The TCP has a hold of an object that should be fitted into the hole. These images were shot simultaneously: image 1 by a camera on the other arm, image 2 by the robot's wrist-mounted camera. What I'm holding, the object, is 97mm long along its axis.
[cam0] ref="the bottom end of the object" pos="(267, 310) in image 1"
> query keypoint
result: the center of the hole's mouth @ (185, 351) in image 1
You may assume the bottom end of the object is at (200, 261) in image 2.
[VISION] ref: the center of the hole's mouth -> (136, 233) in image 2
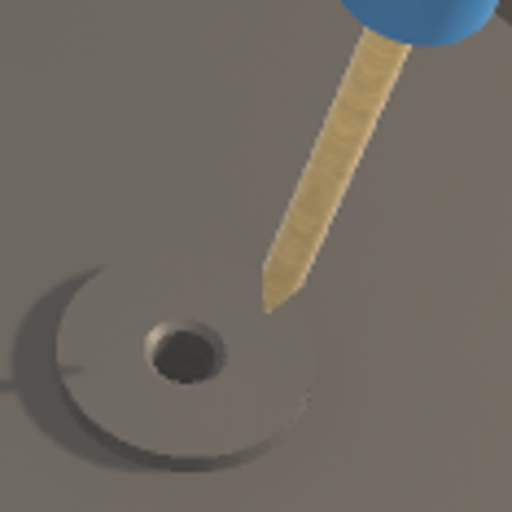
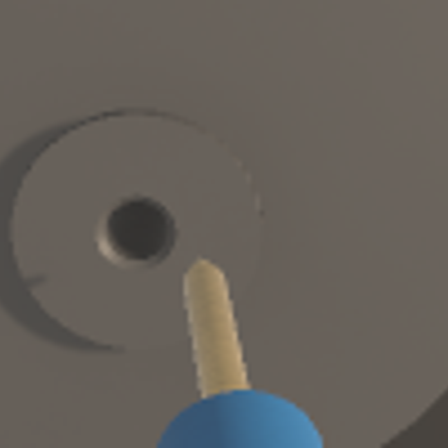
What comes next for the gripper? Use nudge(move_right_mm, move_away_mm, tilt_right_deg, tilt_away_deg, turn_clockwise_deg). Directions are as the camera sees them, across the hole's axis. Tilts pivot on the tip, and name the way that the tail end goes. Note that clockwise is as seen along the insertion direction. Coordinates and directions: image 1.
nudge(-5.4, 0.3, -6, 4, 0)
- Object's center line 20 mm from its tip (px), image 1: (338, 148)
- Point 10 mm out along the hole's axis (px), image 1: (202, 268)
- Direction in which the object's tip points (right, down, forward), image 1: [-0.06, 0.41, 0.91]
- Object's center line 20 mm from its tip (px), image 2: (218, 359)
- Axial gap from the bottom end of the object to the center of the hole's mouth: 7.2 mm
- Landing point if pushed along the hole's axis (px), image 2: (203, 236)
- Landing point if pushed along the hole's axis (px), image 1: (252, 369)
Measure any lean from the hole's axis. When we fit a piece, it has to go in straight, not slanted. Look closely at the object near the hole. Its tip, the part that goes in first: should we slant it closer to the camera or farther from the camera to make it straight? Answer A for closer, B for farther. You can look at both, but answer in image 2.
B
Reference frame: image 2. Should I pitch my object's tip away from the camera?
Yes.
